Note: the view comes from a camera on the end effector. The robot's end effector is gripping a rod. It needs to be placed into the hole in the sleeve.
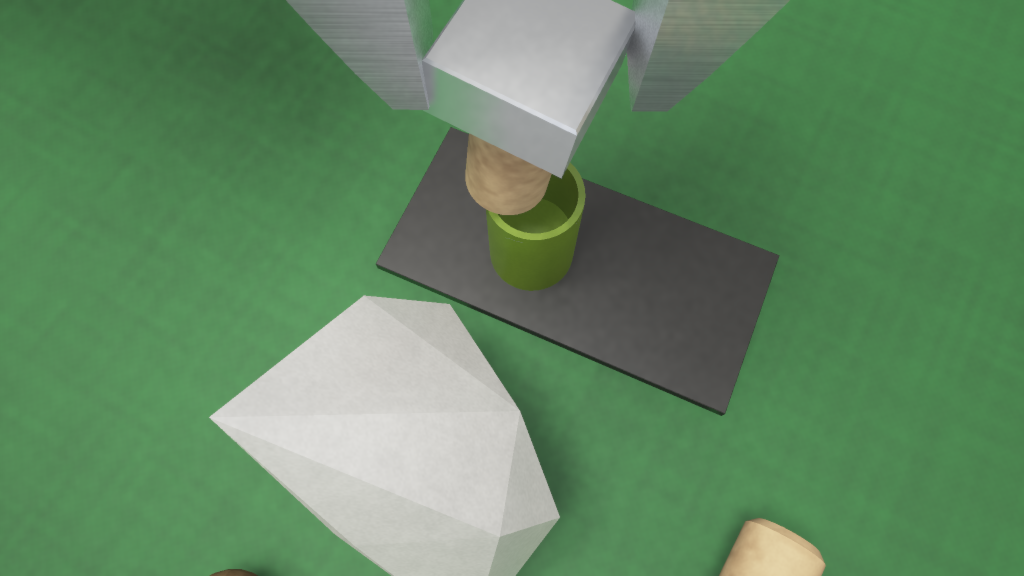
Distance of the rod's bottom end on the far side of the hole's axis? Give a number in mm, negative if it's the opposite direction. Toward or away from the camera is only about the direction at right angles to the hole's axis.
1.7
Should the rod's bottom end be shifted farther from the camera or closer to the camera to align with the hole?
Closer
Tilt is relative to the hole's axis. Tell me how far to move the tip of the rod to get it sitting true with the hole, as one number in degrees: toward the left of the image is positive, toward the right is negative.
-7°
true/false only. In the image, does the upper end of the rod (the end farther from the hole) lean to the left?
false
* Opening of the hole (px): [534, 193]
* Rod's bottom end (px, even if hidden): [505, 181]
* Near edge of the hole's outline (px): [534, 233]
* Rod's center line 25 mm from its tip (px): [518, 121]
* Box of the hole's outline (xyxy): [491, 155, 578, 233]
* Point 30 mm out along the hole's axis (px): [538, 123]
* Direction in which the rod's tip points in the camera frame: [-0.11, 0.33, 0.94]
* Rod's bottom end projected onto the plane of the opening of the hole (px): [505, 186]
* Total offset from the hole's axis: 7.1 mm
